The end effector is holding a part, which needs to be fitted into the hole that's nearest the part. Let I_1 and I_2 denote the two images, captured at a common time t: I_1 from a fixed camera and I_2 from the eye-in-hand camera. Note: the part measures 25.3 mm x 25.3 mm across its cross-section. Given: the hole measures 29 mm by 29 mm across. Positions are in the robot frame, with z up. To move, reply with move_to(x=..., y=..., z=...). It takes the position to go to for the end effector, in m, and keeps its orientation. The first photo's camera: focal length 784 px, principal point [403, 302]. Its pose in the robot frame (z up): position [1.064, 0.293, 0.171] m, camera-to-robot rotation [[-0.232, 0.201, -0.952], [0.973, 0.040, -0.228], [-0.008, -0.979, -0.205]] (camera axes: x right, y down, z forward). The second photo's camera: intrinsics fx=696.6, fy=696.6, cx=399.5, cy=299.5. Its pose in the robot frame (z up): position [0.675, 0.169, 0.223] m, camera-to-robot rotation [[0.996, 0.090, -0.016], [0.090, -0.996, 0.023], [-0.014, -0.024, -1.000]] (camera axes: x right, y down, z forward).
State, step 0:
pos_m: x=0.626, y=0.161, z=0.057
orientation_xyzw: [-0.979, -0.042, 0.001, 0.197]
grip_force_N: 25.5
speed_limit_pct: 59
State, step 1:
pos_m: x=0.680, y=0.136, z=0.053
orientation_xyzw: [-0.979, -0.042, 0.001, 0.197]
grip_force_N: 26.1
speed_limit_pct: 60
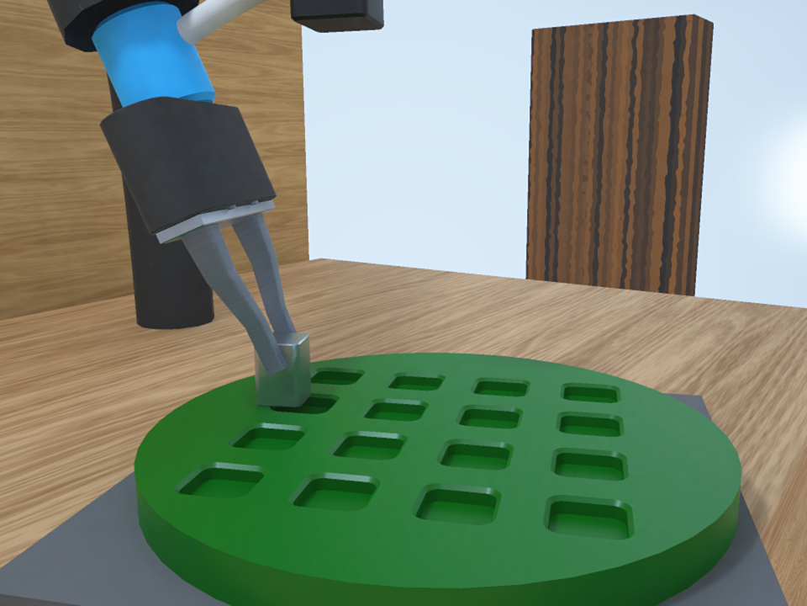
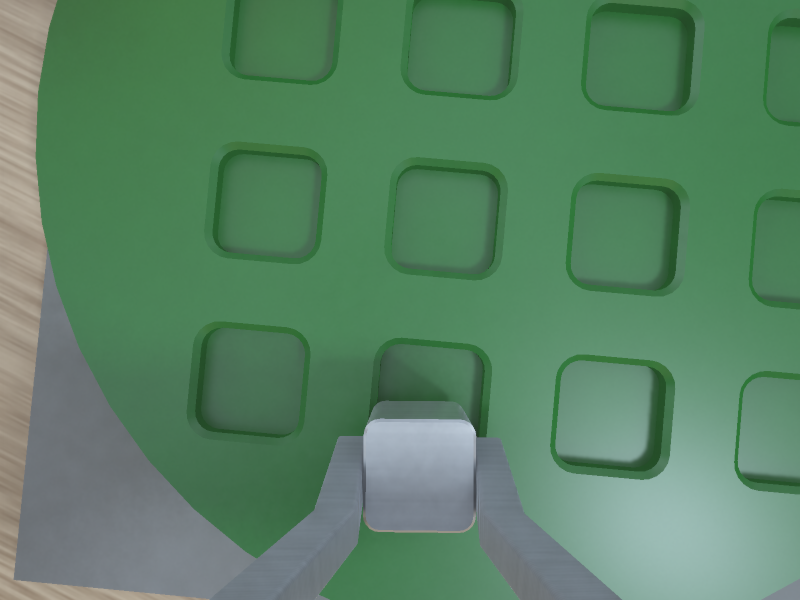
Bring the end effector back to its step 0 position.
move_to(x=0.626, y=0.161, z=0.057)
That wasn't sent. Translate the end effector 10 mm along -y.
move_to(x=0.680, y=0.126, z=0.053)
